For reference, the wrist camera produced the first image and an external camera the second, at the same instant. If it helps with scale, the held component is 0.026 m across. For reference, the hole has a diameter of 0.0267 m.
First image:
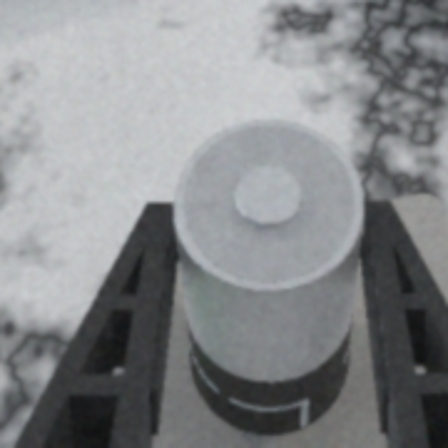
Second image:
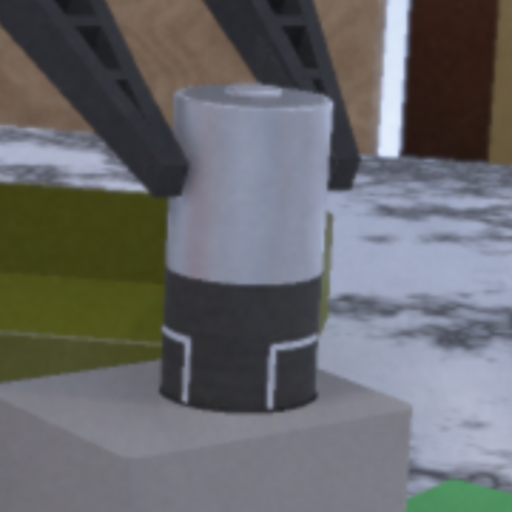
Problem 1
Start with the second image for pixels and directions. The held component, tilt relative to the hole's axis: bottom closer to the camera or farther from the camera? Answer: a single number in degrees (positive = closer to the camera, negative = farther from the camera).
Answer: 0

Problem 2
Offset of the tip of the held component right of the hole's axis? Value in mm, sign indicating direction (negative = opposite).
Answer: 0

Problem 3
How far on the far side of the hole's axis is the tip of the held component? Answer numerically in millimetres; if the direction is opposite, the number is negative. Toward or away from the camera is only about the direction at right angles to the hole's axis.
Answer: 0
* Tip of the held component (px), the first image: x=270, y=352
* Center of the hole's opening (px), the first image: x=269, y=351
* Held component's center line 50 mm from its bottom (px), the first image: x=268, y=199
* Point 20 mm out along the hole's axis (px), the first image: x=269, y=297
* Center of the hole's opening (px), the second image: x=238, y=391
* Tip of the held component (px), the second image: x=237, y=389
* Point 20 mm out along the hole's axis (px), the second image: x=244, y=275
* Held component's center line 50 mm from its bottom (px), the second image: x=253, y=95
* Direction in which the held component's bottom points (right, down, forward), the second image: [-0.07, 0.99, 0.15]
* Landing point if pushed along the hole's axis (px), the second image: x=237, y=390
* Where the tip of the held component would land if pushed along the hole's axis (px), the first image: x=270, y=353
